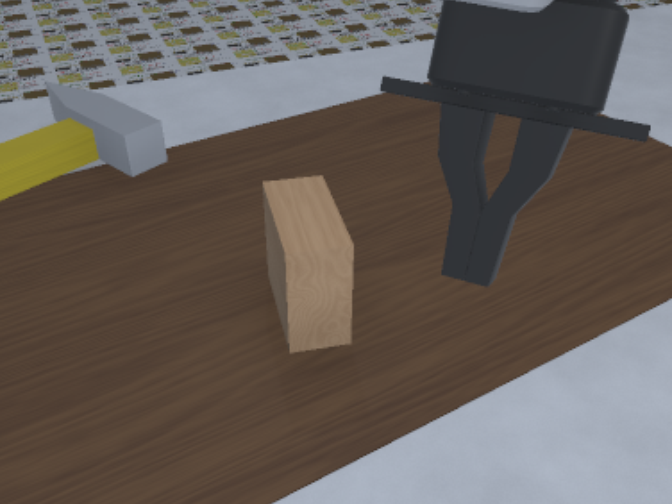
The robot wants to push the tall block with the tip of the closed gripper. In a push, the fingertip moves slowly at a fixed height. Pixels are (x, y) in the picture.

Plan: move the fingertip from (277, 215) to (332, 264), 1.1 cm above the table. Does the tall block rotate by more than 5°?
Yes
